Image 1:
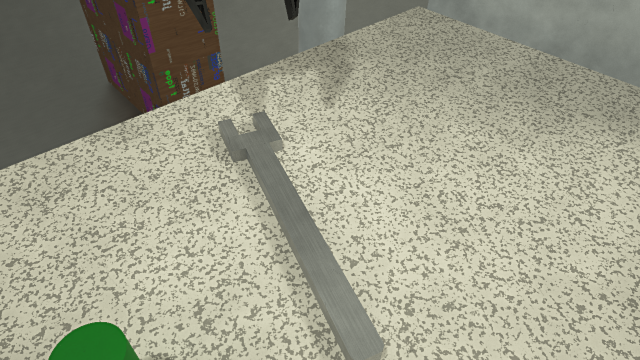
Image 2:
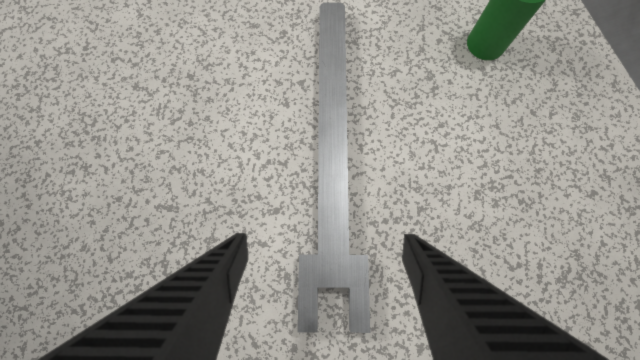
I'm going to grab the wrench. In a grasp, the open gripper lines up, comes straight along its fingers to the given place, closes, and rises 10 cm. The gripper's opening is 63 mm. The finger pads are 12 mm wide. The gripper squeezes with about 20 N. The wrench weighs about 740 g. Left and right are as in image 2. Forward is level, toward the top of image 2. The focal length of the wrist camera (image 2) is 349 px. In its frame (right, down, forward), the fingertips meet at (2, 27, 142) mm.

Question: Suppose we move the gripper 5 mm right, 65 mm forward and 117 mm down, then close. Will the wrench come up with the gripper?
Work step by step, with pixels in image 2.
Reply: Open fingertips: (290, 173) and (371, 173)
Their height above the table: 11 mm
Way in: clear.
The fingers overlap it by 7 mm from their tips.
Width at the pads: 22 mm
Once gripped, the pads press on it head-on.
Weight: about 740 g
Center of mass: (332, 163)
The pads can hold that.
Answer: Yes.

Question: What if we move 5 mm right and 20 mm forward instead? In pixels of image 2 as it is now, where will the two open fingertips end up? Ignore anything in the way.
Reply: (260, 198) and (410, 199)

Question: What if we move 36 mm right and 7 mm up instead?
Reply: (335, 244) and (500, 245)

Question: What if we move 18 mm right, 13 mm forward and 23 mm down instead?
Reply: (295, 222) and (427, 223)

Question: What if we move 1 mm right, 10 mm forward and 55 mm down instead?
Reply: (271, 236) and (382, 237)
